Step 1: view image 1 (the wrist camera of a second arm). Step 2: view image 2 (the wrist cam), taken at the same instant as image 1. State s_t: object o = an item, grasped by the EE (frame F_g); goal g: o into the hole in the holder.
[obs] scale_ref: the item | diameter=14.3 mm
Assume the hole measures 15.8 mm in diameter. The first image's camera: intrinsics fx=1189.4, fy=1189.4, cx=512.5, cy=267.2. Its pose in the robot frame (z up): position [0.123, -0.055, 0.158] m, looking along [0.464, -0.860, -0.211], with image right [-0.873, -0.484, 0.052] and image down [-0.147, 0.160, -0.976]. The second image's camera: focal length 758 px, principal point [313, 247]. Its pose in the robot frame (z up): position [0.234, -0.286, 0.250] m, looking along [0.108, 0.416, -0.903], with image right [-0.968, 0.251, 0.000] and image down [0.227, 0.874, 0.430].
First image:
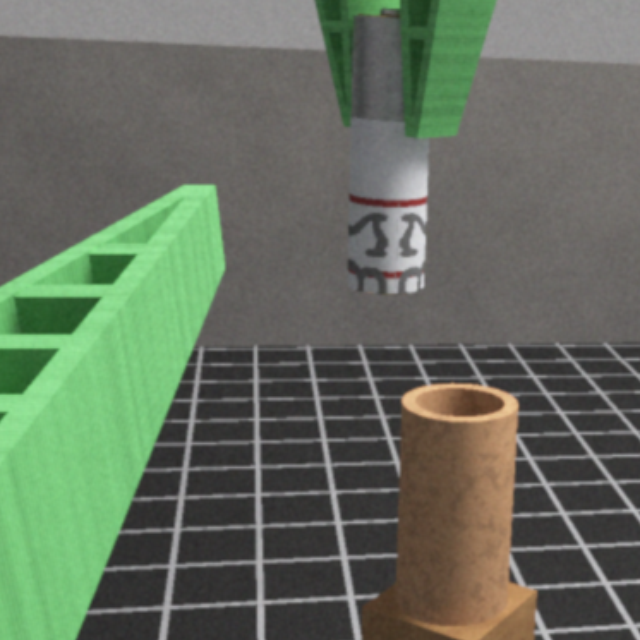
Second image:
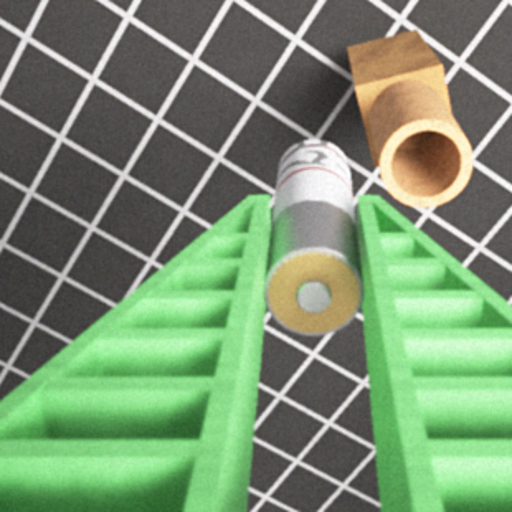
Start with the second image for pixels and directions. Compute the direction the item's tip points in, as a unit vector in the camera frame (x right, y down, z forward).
[0.00, -0.43, 0.90]
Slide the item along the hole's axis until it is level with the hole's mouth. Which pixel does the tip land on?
[313, 149]
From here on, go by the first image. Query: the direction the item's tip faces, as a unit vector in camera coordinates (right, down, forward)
[-0.05, 0.98, 0.21]
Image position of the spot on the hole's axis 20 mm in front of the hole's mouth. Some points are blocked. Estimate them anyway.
[465, 290]
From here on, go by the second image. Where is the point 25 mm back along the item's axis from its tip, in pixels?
[313, 223]
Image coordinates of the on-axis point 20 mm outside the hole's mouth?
[439, 198]
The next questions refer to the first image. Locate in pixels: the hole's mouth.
[460, 401]
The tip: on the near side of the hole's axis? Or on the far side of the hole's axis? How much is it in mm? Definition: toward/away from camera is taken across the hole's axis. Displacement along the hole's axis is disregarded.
21 mm to the far side
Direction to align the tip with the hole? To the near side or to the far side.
Near side
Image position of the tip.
[385, 286]
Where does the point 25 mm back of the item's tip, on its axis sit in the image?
[389, 154]
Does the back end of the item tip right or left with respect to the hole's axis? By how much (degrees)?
0°
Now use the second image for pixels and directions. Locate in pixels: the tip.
[313, 173]
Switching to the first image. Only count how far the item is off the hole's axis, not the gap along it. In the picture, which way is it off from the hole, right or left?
left
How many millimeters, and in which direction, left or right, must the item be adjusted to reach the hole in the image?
14 mm, right
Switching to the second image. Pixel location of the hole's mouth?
[426, 164]
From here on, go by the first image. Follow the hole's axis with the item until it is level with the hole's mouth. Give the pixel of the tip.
[383, 364]
